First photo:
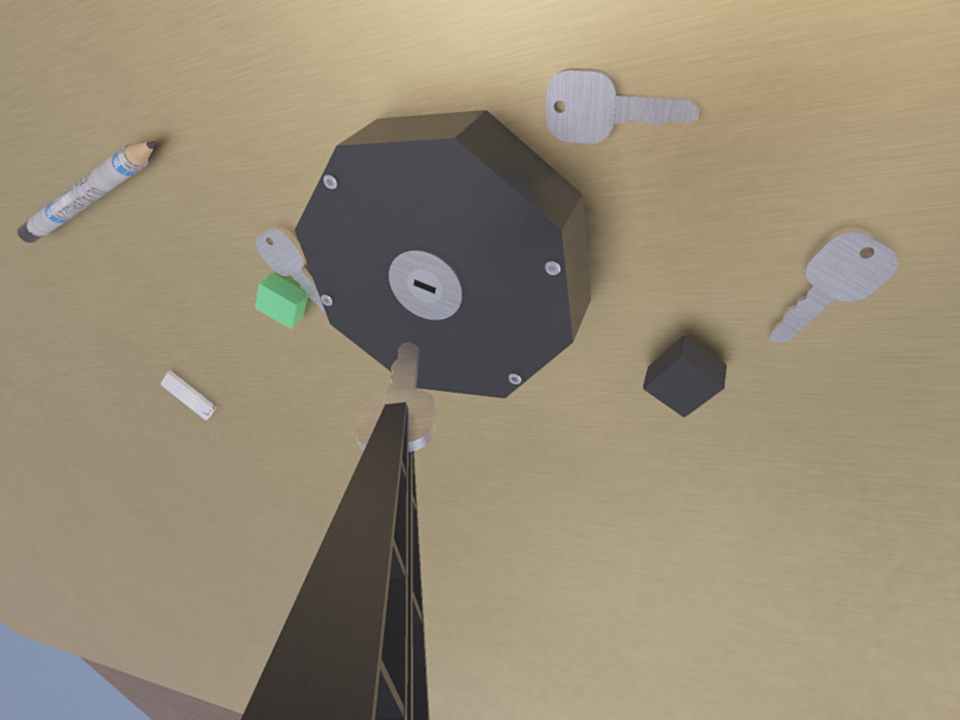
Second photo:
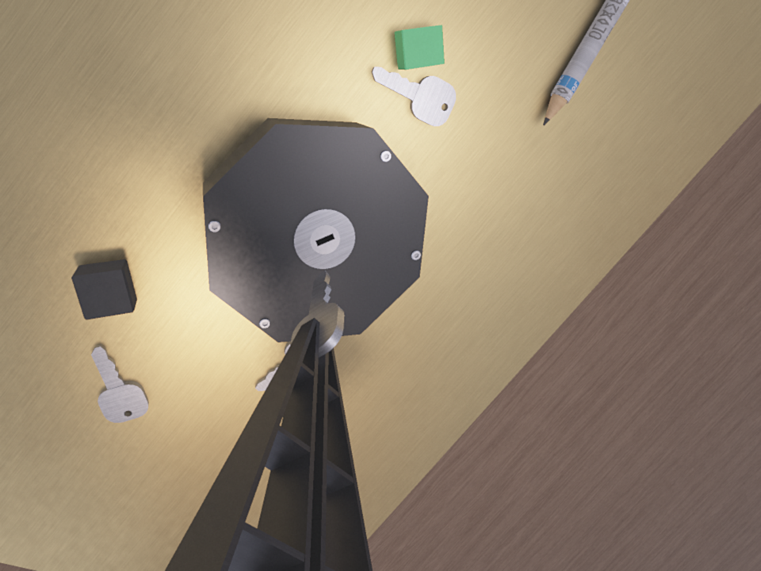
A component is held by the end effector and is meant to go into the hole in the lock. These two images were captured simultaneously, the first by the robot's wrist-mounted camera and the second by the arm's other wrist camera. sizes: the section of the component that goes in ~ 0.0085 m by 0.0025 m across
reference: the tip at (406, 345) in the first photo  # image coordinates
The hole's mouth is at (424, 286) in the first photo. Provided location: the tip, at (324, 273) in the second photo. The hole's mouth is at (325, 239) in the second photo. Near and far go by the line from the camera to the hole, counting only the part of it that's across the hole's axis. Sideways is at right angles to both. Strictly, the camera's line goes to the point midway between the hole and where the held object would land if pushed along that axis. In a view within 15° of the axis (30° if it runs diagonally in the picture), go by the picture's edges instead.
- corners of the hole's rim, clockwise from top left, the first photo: (414, 278), (436, 287), (435, 294), (413, 285)
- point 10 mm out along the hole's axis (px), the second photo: (330, 246)
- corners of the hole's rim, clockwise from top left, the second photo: (315, 240), (332, 233), (335, 238), (317, 246)
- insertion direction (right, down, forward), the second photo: [-0.32, -0.38, 0.87]
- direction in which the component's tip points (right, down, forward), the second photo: [-0.02, -0.60, 0.80]
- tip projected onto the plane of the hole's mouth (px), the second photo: (308, 248)
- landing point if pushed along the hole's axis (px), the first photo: (446, 293)
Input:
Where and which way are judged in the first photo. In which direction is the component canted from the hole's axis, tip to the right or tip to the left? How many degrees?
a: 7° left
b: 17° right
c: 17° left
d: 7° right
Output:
c
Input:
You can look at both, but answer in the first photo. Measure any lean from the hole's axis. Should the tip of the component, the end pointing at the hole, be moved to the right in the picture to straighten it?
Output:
Yes
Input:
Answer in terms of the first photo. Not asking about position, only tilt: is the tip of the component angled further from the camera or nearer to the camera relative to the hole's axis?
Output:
further
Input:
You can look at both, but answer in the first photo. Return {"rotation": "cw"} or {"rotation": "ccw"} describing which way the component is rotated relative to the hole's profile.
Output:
{"rotation": "ccw"}
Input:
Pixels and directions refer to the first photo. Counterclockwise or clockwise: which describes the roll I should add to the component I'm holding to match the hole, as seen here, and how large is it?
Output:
Clockwise, 20°.
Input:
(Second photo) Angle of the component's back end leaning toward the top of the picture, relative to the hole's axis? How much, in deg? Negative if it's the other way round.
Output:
-13
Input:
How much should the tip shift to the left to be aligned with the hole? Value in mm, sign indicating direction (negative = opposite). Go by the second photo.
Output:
-8
